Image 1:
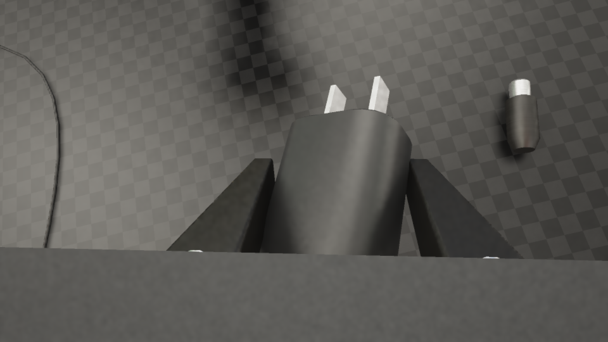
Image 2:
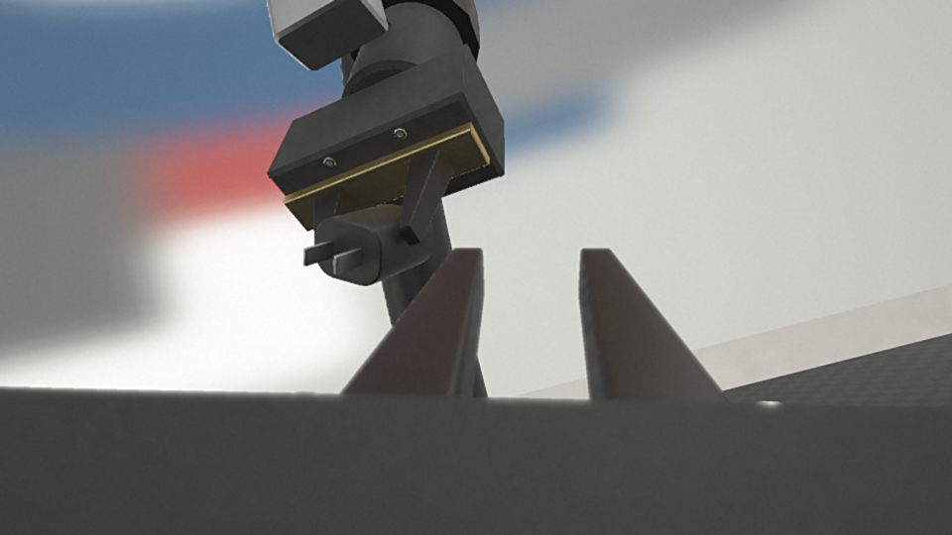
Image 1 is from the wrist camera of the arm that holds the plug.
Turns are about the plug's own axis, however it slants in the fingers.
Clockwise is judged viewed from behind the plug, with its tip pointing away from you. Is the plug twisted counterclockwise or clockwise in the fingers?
counterclockwise
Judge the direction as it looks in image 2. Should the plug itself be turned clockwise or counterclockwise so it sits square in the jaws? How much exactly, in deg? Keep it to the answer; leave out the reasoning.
counterclockwise, 28°
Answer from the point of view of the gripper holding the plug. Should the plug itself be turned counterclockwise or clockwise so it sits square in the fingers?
clockwise
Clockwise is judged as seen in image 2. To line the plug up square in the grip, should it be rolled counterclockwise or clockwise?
counterclockwise
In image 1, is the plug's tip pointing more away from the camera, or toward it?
away
